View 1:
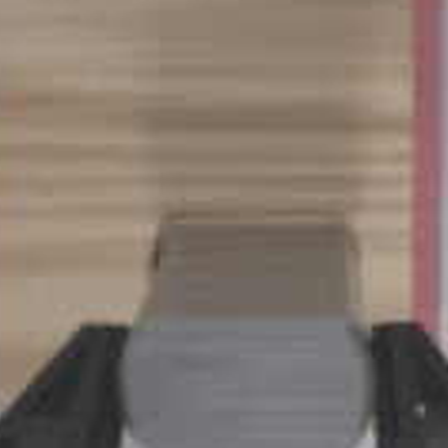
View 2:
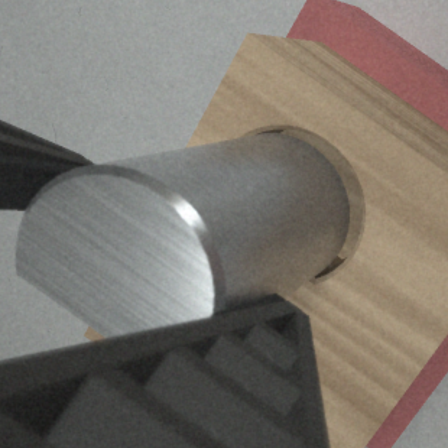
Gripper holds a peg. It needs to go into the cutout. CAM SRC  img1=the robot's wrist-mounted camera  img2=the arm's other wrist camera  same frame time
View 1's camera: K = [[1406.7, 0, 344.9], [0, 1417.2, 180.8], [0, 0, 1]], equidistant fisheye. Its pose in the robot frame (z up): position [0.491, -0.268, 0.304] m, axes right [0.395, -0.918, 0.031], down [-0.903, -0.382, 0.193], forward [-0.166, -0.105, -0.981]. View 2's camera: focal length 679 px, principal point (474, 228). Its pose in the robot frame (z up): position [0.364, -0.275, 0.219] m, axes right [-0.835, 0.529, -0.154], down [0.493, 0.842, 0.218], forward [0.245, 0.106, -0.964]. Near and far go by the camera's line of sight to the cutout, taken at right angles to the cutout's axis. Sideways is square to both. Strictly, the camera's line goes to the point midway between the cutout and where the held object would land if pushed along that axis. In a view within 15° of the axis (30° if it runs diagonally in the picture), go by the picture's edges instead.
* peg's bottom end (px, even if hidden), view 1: (258, 280)
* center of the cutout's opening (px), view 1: (254, 278)
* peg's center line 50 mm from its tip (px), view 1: (247, 381)
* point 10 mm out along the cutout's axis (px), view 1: (252, 294)
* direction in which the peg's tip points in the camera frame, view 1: [-0.03, -0.19, 0.98]
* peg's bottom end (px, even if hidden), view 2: (279, 208)
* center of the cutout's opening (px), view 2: (286, 208)
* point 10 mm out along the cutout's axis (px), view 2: (265, 217)
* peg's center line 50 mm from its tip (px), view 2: (130, 273)
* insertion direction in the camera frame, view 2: [0.15, -0.22, 0.96]
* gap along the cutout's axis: 1.7 mm
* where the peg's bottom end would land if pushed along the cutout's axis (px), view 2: (282, 206)
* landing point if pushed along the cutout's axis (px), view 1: (258, 277)
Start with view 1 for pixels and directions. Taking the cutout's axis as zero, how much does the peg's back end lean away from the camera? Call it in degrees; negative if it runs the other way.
0
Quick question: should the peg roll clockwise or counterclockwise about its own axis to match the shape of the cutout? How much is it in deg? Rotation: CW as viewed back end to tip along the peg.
0°
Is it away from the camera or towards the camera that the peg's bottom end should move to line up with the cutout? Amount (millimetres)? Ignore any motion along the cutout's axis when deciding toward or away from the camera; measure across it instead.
away, 0.3 mm
